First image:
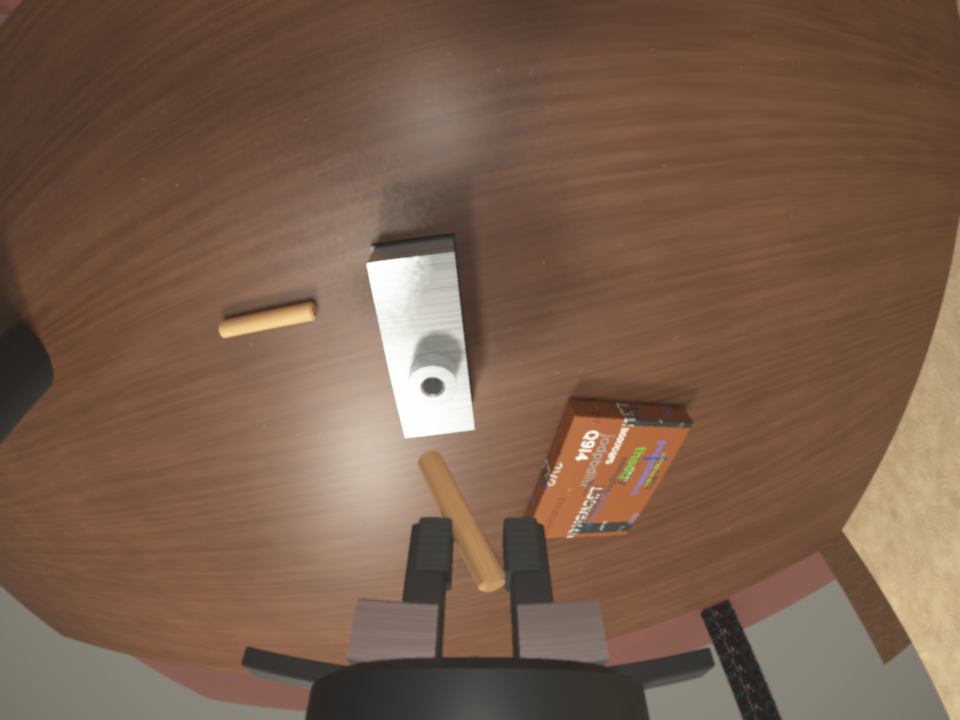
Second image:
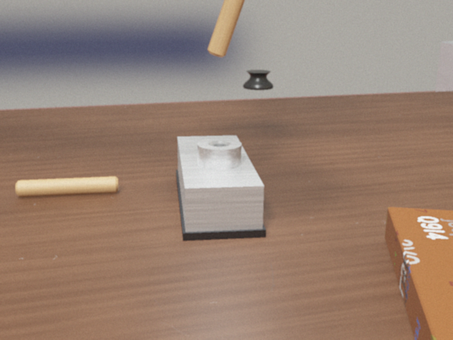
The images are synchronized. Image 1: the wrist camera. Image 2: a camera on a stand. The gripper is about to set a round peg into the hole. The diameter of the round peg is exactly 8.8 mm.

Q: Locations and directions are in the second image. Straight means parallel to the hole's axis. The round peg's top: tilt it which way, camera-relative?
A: Away from the camera.
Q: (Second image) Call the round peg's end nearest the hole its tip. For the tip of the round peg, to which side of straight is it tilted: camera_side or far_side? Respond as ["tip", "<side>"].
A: ["tip", "far_side"]
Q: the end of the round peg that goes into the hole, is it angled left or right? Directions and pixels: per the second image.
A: left
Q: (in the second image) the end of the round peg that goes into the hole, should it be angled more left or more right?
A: right
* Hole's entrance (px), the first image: [432, 387]
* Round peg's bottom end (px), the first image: [428, 457]
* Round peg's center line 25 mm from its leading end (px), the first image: [455, 512]
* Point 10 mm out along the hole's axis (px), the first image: [432, 401]
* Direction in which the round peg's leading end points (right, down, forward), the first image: [-0.42, -0.53, 0.74]
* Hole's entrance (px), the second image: [219, 143]
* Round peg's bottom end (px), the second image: [215, 54]
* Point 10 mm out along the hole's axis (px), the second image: [219, 123]
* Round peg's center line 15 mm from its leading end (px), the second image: [226, 23]
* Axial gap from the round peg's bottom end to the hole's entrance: 43.0 mm
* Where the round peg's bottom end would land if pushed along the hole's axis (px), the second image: [215, 143]
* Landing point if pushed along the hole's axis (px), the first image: [428, 387]
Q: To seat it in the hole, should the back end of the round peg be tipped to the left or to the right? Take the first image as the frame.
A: left
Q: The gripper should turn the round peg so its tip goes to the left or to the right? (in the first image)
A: So the tip goes to the right.
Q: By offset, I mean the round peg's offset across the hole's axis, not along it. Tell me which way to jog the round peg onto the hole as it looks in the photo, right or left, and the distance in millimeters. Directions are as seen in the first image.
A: Right, 1.9 millimeters
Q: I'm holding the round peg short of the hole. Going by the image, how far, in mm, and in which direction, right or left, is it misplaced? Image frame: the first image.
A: 1.9 mm, left
